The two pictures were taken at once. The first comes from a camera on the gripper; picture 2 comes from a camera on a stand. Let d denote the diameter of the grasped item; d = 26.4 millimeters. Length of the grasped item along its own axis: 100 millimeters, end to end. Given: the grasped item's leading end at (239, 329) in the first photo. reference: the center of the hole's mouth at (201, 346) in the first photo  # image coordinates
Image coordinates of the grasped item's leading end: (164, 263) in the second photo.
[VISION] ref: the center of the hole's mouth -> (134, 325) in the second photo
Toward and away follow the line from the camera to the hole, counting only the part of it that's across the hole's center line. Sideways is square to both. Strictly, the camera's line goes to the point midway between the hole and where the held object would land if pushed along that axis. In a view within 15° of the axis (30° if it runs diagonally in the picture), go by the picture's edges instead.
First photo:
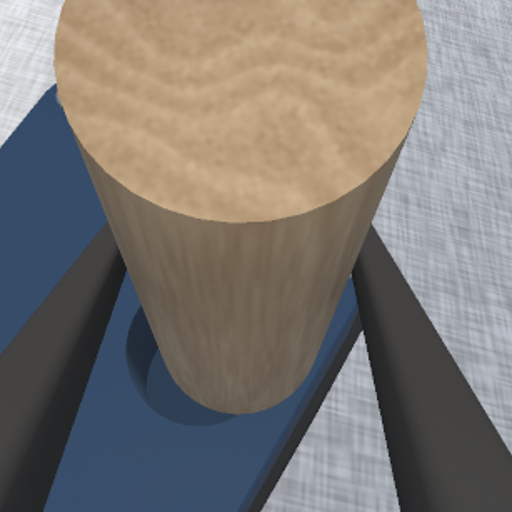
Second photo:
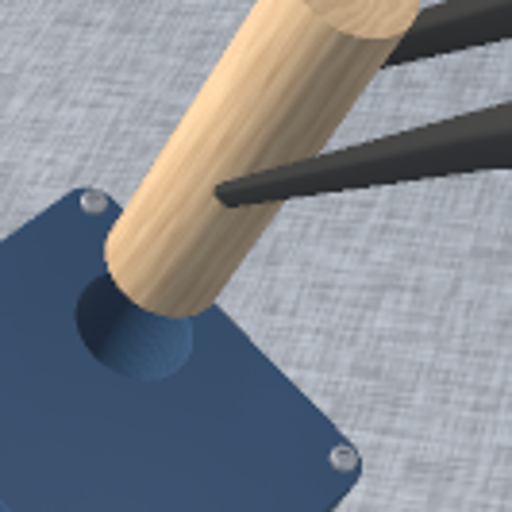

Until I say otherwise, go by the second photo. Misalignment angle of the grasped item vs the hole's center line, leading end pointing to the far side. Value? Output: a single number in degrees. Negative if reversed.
-1
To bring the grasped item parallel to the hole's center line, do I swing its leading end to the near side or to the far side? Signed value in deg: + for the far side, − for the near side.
1
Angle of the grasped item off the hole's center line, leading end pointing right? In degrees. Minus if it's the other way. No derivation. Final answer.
0
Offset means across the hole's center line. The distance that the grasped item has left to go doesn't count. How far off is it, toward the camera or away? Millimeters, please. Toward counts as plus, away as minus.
-6.7 mm
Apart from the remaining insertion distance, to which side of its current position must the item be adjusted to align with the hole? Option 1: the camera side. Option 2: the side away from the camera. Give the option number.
1
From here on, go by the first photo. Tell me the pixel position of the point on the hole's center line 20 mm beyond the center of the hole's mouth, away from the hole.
(195, 321)
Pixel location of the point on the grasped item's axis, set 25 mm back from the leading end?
(239, 292)
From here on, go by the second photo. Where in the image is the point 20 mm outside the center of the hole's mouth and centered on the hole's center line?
(166, 276)
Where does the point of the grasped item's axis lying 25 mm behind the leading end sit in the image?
(207, 199)
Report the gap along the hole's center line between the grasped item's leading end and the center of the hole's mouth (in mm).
14.8
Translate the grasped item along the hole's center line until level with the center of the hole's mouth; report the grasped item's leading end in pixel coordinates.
(140, 299)
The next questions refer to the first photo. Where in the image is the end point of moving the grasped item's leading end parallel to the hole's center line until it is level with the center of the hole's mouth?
(240, 347)
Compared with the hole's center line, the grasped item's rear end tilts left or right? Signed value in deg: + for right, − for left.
1
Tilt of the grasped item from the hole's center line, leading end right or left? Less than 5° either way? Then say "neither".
neither
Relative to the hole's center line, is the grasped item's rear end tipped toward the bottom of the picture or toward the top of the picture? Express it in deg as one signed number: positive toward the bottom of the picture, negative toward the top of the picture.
1
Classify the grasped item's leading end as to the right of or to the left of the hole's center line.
Right
